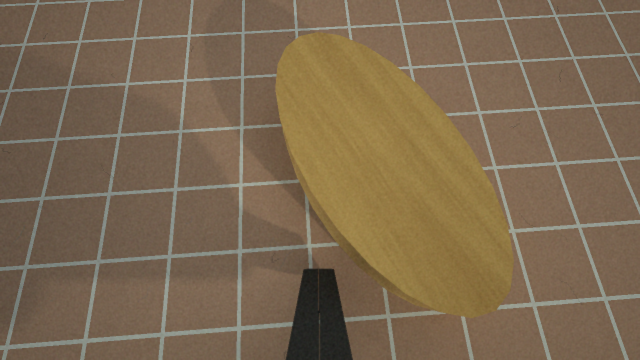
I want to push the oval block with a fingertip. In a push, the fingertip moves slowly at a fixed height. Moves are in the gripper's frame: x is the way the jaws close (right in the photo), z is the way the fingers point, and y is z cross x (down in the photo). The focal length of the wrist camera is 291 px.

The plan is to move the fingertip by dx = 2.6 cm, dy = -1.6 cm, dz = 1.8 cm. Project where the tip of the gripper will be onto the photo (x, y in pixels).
(372, 220)

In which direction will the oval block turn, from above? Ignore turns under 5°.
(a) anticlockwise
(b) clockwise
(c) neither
a
